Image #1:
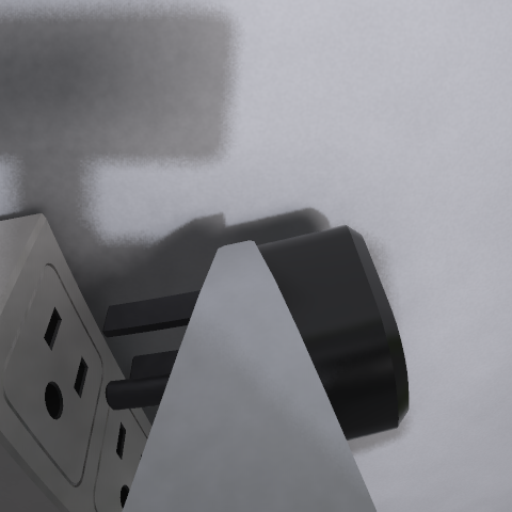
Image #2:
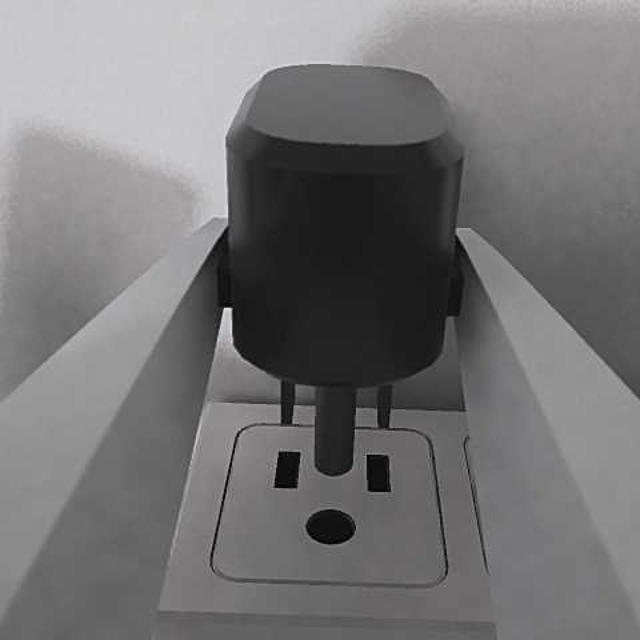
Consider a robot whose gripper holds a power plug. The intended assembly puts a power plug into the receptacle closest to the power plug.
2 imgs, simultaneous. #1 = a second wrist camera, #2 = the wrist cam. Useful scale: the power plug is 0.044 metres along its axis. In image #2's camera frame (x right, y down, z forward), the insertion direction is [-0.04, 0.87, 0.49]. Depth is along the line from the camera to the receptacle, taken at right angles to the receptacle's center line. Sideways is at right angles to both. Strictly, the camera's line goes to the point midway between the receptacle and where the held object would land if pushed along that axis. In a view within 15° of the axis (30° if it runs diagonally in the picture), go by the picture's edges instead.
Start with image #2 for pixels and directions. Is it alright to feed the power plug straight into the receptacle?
Yes. It's lined up and straight, so guide it straight in.

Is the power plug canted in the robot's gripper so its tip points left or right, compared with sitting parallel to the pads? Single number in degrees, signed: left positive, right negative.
0
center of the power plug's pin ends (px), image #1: (114, 369)
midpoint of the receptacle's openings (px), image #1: (61, 374)
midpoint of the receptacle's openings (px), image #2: (332, 495)
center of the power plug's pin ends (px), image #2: (334, 437)
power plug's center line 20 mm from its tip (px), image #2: (339, 300)
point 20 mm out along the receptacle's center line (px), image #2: (337, 370)
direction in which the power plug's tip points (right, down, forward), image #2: [-0.04, 0.87, 0.49]
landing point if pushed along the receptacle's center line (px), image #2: (332, 495)
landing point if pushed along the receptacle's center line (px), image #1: (61, 374)

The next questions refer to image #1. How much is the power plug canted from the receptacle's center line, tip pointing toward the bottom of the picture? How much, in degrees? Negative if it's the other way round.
0
